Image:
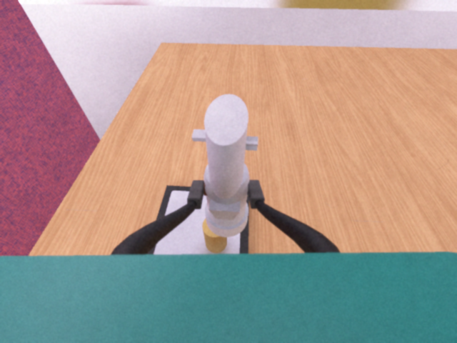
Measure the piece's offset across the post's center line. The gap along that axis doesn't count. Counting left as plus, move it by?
10 mm

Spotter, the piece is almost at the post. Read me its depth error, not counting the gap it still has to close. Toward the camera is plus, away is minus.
+9 mm
